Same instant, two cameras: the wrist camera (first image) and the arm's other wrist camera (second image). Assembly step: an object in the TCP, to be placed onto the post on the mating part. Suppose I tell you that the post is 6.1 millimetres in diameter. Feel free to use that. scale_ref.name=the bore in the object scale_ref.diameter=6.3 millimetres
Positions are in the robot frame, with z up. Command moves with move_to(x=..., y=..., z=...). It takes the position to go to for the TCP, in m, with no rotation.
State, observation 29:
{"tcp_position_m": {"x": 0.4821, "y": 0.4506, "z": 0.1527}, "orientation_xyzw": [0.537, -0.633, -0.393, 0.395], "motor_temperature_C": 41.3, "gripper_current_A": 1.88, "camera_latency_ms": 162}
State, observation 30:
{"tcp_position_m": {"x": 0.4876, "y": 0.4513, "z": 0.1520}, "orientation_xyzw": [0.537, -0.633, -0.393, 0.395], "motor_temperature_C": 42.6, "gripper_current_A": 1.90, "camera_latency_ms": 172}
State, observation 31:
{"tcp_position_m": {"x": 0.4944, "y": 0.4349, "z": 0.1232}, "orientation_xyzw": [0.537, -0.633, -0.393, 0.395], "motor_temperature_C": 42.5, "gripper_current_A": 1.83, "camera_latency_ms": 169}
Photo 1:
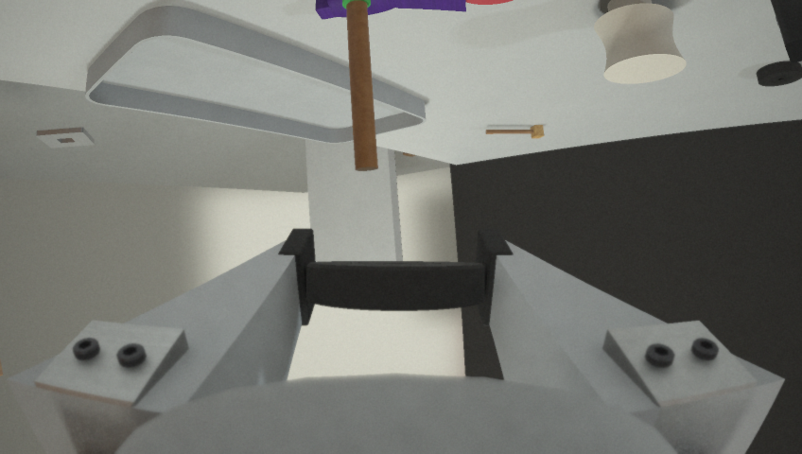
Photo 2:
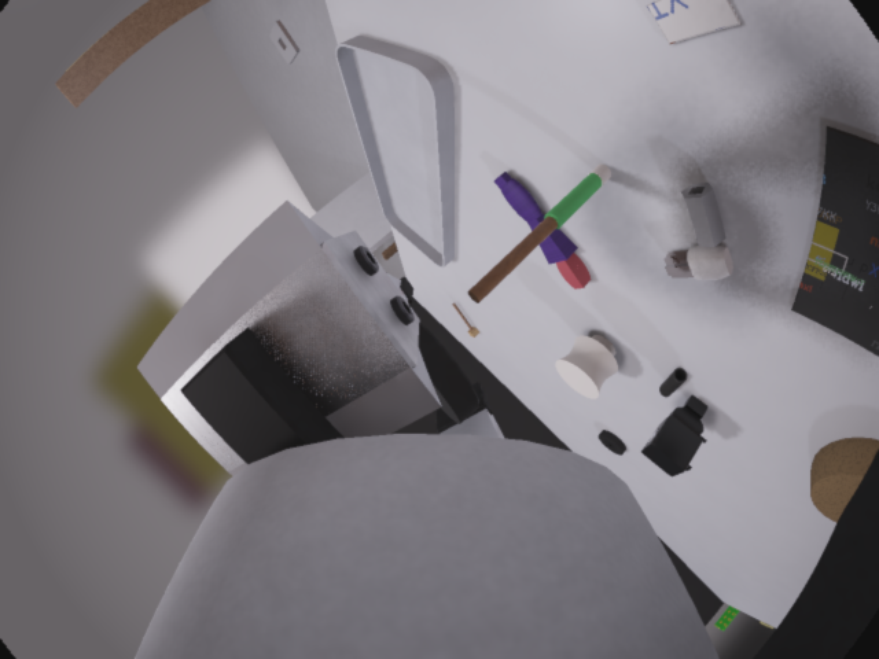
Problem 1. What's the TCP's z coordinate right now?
0.1232 m
